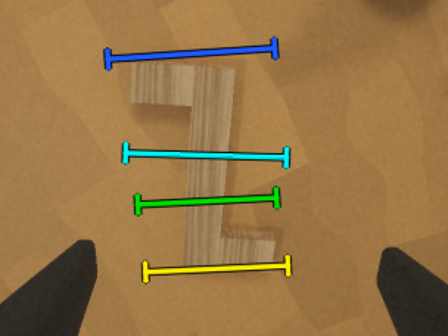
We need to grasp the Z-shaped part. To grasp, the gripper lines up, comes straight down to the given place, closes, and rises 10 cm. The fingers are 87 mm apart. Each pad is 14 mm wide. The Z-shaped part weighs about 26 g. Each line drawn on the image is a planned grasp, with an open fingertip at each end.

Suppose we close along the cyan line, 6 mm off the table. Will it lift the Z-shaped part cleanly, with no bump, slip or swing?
Yes
